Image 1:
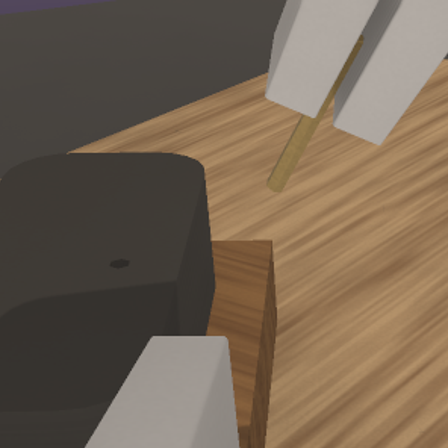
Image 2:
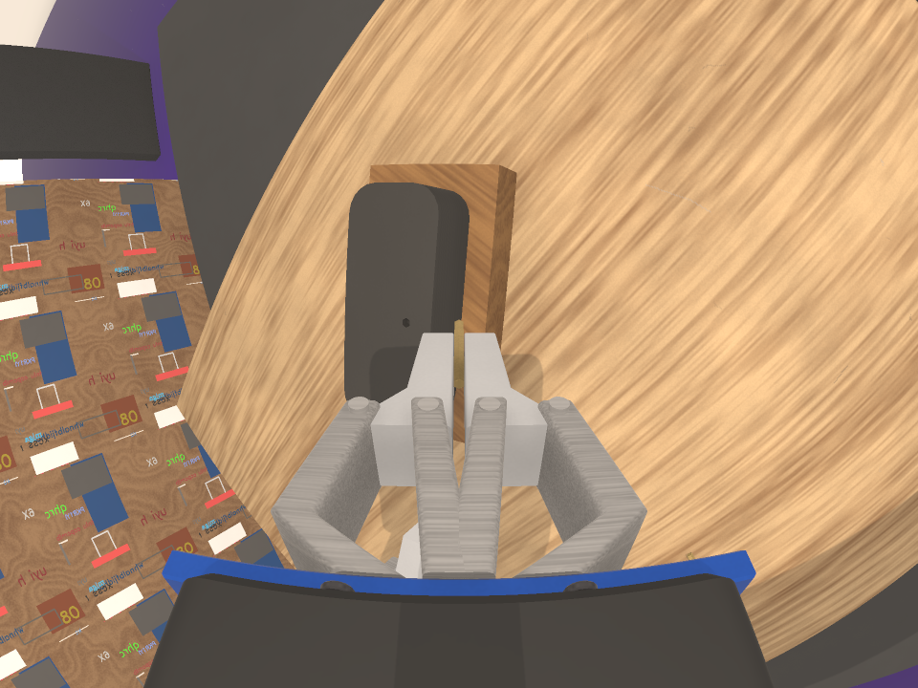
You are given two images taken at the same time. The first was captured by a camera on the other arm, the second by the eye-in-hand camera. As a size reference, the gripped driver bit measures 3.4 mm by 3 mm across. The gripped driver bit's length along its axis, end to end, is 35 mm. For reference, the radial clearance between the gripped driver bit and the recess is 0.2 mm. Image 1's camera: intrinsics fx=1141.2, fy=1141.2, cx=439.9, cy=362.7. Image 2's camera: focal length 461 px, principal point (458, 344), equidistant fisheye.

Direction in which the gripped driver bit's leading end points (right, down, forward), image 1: [-0.47, 0.59, 0.65]
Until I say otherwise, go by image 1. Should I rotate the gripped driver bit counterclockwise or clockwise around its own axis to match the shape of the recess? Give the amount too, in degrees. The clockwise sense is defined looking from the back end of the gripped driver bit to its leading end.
Clockwise, 1°
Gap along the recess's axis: 12.1 mm
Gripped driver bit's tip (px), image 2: (458, 323)
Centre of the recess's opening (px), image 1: (119, 263)
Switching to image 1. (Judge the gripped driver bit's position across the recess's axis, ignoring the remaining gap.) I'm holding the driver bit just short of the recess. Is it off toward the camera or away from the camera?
It's off away from the camera.
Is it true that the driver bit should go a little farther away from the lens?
No
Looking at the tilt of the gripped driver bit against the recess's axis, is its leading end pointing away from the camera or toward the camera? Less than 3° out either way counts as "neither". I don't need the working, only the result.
Away
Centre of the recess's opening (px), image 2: (406, 322)
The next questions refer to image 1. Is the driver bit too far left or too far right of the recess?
right
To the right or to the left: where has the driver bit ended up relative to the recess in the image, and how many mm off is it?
To the right, 28.9 mm
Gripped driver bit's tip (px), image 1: (274, 186)
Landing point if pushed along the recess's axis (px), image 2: (473, 318)
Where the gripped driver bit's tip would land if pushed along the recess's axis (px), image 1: (277, 246)
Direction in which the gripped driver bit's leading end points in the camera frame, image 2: [0.00, -0.50, 0.86]
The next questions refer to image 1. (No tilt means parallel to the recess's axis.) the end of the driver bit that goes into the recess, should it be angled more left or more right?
right
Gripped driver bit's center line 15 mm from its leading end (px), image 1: (306, 126)
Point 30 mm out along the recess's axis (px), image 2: (359, 336)
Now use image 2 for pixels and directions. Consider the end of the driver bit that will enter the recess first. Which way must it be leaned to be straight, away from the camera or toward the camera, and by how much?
Toward the camera, 18°
